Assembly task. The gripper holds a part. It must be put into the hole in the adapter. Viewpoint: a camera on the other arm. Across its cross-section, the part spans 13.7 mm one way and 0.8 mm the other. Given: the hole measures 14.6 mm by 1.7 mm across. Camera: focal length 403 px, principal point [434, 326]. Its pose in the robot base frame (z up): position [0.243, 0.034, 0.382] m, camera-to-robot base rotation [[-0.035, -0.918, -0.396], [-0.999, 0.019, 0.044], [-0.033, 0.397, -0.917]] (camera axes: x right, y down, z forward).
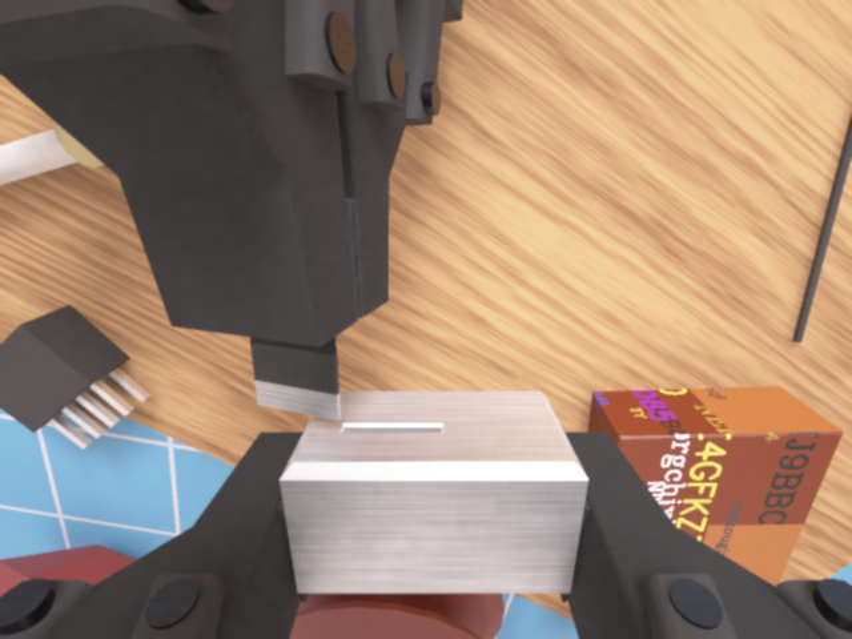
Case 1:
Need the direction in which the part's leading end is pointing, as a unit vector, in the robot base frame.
[-0.99, 0.05, 0.10]
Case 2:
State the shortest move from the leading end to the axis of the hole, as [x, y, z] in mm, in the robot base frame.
[-0.5, -13.7, -0.4]
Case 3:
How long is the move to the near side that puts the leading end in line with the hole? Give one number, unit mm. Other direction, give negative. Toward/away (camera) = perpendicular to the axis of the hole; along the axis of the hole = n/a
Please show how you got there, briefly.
Leading end at [298, 411], hole at [392, 428]
Gap along the axis ≈ 2.9 mm
Pushed straight in, it lands at [300, 427]
Its miss has a component of 12.9 px to the far side
Scale that way ≈ 3.78 px/mm
Offset = 12.9 / 3.78 = 3.4 mm
Answer: 3.4
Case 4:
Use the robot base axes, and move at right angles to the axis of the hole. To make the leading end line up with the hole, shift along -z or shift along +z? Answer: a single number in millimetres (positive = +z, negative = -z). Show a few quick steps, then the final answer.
Move right ≈ 13.3 mm, along [-0.05, -0.96, -0.28]
Move to the far side ≈ -3.4 mm, along [-0.05, 0.28, -0.96]
z: 13.3 × -0.28 + -3.4 × -0.96 = -0.5 mm
Answer: -0.5
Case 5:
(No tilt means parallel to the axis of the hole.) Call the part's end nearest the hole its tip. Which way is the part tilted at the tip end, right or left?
Left
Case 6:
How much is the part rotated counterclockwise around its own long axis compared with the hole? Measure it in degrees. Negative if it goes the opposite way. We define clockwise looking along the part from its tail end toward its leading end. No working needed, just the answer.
-18
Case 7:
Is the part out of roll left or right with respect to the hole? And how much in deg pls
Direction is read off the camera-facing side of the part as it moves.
Left, 18 degrees
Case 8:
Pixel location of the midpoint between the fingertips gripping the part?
[290, 312]
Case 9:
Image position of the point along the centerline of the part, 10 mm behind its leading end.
[292, 347]
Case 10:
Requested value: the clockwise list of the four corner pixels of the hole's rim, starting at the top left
[344, 424], [441, 424], [441, 431], [342, 431]
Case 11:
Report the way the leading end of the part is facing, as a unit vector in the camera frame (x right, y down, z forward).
[-0.02, 0.95, 0.31]
